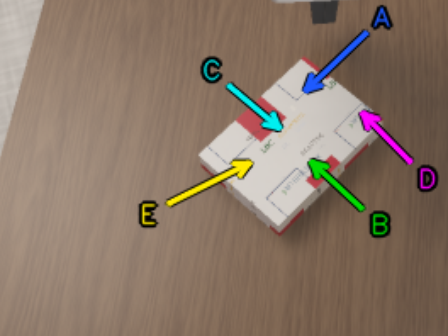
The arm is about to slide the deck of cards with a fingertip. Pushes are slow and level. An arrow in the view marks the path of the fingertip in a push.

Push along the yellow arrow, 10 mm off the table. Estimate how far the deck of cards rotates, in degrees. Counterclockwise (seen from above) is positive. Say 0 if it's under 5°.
0
